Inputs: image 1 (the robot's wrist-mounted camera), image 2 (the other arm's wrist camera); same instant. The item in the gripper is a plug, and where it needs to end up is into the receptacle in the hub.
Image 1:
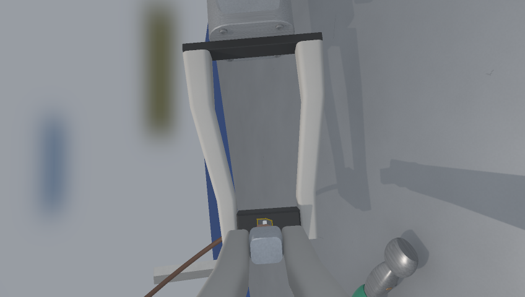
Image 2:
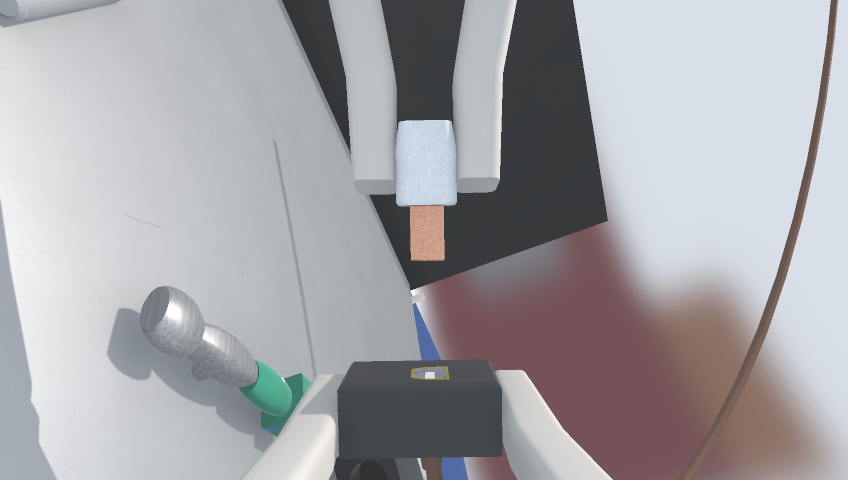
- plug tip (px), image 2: (427,259)
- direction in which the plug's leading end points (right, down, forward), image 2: [0.02, 1.00, 0.04]
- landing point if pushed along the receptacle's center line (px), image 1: (264,222)

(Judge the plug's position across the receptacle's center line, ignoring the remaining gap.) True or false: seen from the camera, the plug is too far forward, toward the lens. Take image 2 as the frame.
True

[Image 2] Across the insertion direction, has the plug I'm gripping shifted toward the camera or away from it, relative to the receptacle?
It has shifted toward the camera.

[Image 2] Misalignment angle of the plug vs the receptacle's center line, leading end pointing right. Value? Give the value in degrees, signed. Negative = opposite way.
0
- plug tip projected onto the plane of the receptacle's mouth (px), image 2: (429,376)
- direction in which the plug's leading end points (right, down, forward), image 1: [0.00, 0.07, 1.00]
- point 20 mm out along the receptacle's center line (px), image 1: (265,234)
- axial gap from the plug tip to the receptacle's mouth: 26.5 mm
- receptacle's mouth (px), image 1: (265,226)
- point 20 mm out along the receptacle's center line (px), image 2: (428,286)
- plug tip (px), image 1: (265,232)
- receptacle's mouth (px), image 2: (429,373)
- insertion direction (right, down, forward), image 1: [0.00, 0.07, 1.00]
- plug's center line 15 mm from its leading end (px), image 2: (426,192)
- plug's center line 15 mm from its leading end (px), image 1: (265,240)

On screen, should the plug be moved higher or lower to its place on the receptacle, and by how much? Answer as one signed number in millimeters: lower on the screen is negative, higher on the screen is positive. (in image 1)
-2.4 mm

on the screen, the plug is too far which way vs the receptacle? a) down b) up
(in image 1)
b
